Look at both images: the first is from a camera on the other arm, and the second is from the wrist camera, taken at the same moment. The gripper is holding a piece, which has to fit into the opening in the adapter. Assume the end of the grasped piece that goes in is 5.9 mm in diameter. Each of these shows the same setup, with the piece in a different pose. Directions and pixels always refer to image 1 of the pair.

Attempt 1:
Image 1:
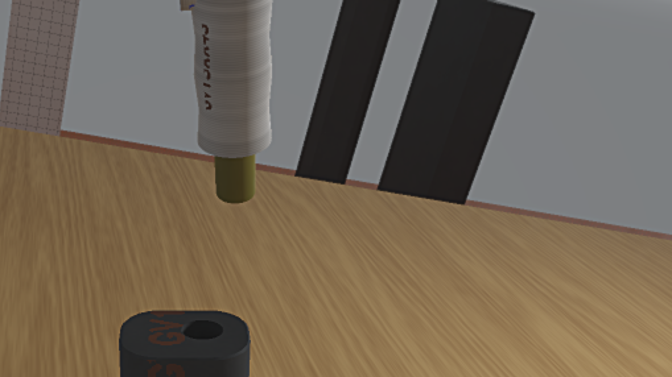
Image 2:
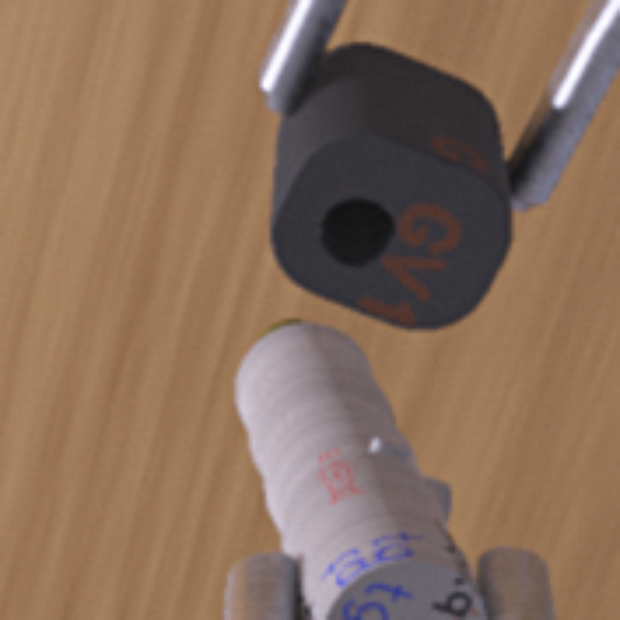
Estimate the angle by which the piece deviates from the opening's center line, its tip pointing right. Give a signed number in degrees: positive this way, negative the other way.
2.8

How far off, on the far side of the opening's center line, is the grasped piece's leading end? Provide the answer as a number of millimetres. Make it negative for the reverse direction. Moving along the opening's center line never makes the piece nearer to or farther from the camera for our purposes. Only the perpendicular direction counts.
2.5

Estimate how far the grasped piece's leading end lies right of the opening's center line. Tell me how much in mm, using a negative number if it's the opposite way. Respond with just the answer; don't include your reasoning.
4.7

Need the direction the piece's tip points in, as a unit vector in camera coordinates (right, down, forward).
[0.06, 0.75, 0.66]

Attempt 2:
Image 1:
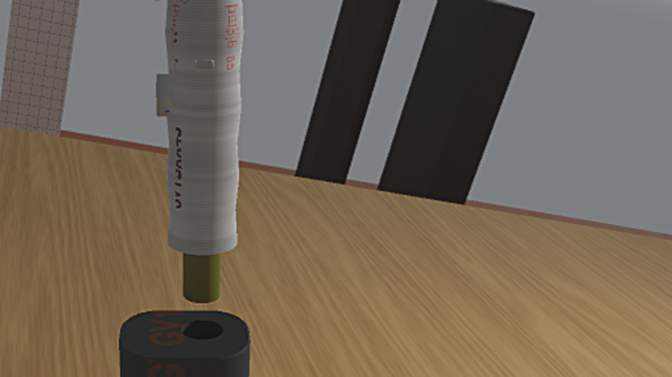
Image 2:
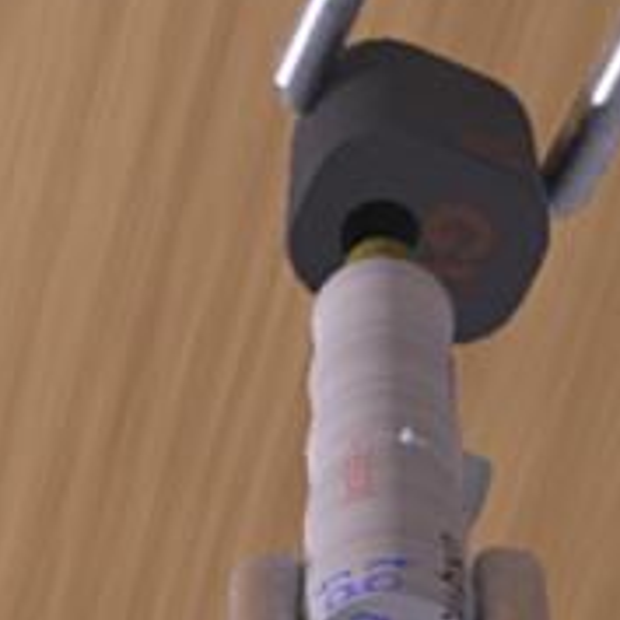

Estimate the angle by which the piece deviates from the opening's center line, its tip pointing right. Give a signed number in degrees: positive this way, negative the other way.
0.0

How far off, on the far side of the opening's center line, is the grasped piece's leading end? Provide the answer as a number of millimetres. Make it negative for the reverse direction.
0.3

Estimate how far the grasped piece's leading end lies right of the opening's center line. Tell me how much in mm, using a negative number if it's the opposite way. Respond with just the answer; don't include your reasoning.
-0.2

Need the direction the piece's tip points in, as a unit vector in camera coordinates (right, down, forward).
[0.00, 0.88, 0.47]

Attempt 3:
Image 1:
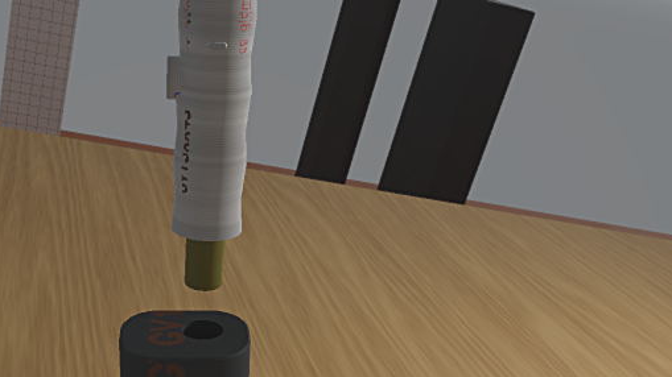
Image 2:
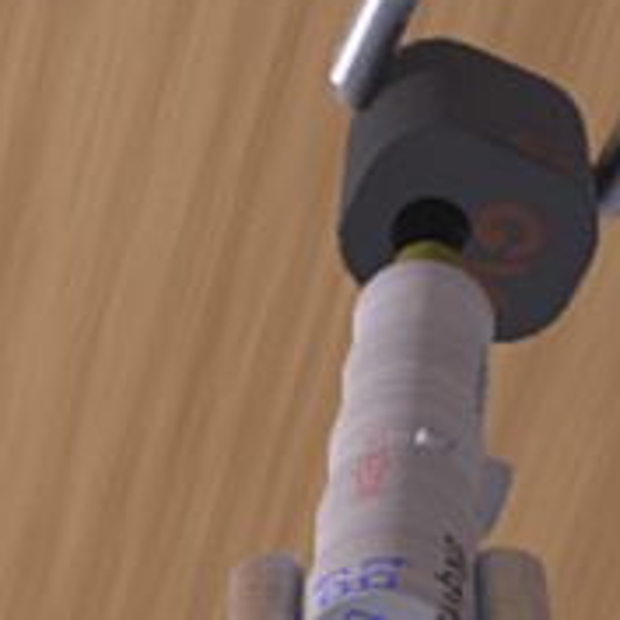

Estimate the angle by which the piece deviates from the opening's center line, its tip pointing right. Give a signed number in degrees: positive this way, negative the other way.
-2.2

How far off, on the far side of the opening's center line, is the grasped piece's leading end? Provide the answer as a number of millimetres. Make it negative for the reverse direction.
0.0

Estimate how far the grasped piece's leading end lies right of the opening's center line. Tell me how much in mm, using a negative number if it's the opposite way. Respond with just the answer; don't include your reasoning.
0.1

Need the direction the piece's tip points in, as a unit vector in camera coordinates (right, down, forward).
[-0.04, 0.89, 0.45]

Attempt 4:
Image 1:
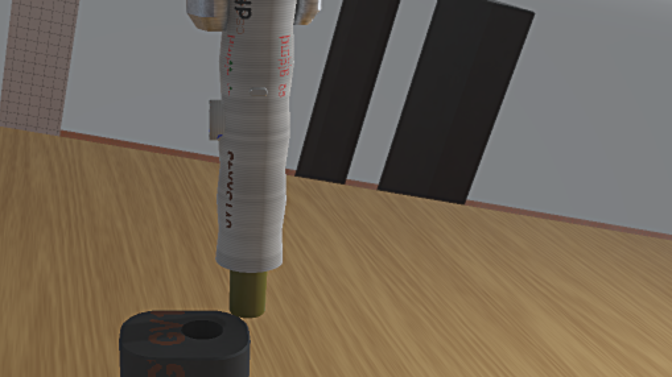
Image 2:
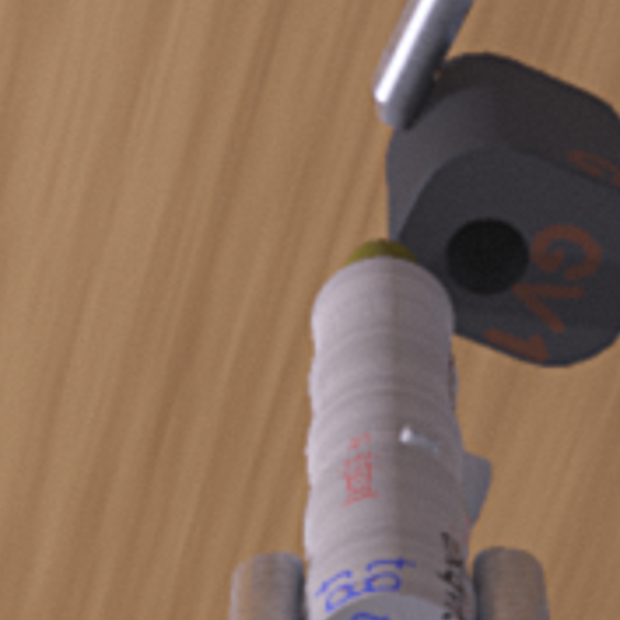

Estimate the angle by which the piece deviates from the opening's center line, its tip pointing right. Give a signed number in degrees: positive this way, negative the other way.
0.0

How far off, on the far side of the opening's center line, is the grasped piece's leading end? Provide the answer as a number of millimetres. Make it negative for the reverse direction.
4.3

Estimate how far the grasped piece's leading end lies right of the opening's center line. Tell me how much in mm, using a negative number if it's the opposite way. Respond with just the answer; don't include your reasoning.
7.1

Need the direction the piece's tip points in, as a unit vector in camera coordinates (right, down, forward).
[0.00, 0.88, 0.47]

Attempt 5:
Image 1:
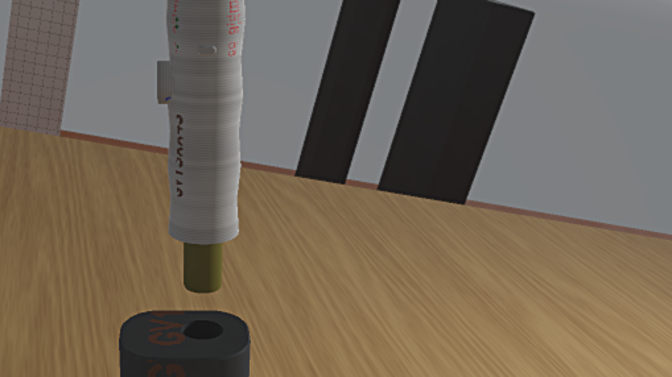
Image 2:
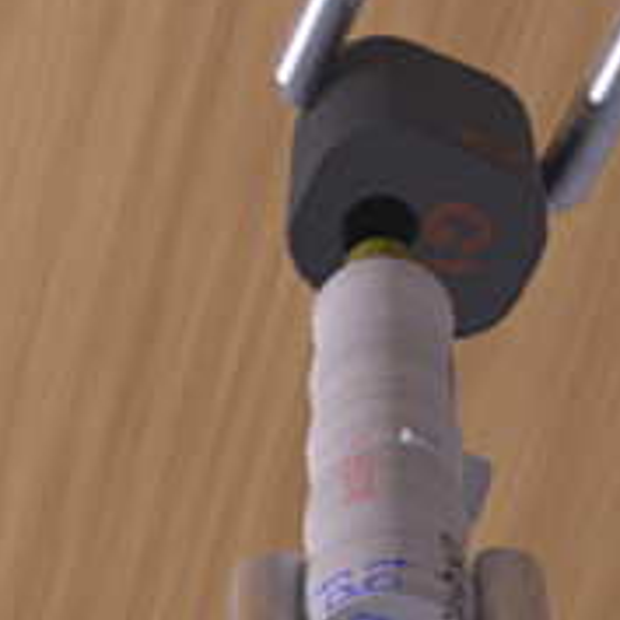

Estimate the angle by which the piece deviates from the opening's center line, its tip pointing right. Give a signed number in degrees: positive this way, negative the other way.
0.0

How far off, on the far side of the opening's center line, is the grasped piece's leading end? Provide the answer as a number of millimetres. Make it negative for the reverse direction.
0.0

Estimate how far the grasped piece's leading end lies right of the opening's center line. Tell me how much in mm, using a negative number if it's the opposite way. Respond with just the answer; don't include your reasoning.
0.0

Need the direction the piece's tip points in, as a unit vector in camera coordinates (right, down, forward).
[0.00, 0.88, 0.47]

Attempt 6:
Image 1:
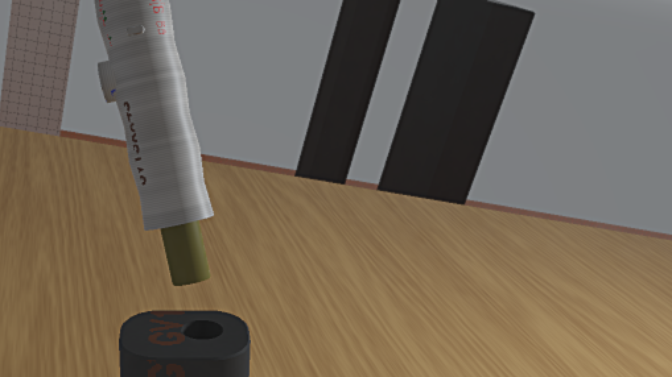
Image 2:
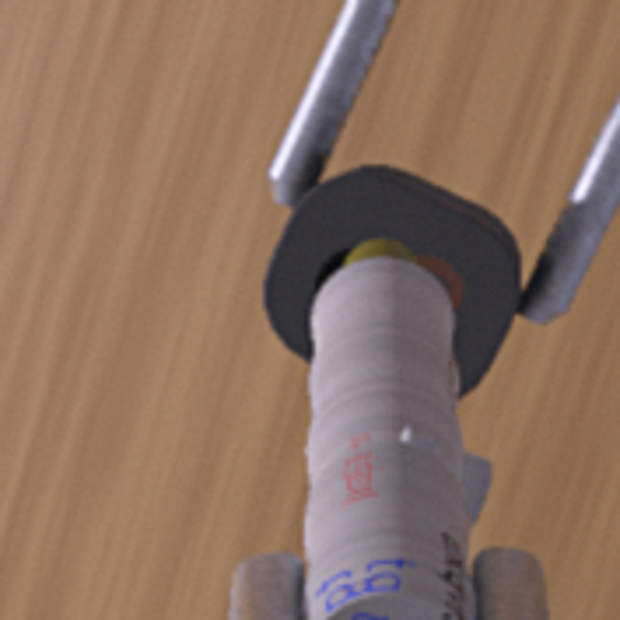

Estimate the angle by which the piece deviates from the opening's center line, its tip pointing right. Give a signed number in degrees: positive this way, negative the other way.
12.5

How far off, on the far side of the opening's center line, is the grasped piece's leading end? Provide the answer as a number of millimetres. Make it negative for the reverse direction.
-3.2

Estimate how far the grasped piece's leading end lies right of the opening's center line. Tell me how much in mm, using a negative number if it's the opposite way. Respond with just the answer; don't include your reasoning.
-1.7

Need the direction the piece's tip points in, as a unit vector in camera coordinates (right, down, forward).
[0.21, 0.96, 0.19]
